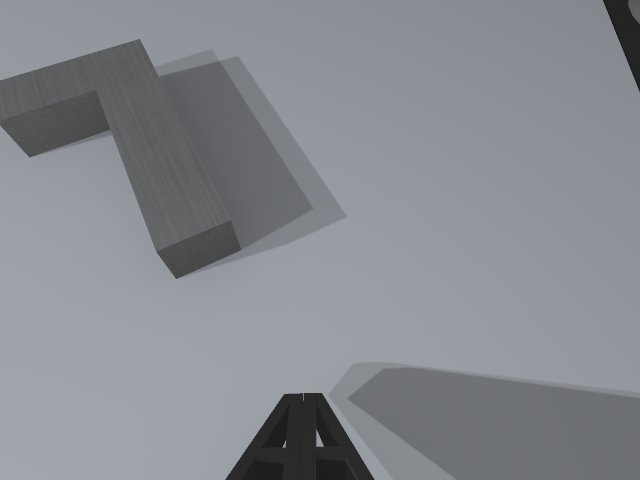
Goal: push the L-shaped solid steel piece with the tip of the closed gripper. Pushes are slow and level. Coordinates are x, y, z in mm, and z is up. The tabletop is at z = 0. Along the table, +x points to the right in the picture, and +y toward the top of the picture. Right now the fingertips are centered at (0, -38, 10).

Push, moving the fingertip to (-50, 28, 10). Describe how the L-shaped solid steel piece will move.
It slides along with almost no turn.

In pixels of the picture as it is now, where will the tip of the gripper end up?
(149, 184)

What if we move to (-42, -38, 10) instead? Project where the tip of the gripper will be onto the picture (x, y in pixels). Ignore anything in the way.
(123, 404)
